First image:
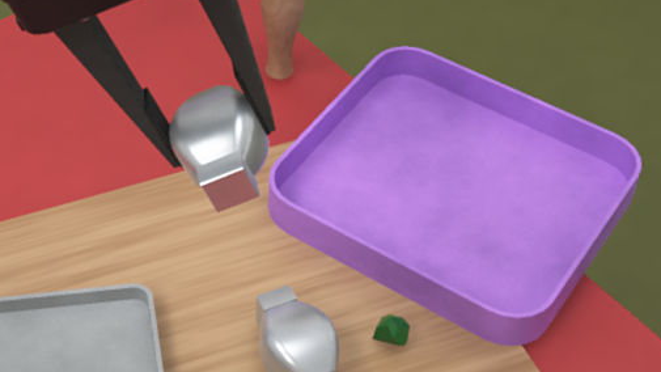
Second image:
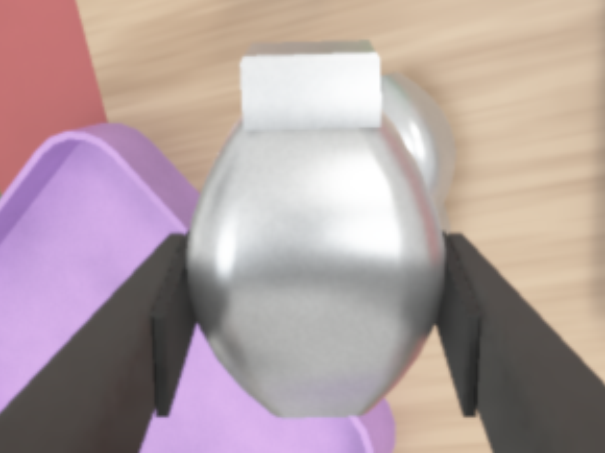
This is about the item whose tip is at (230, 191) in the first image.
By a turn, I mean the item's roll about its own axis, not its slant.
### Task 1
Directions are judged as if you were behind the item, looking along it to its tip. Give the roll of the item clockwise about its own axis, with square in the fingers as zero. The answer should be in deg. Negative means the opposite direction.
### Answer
0
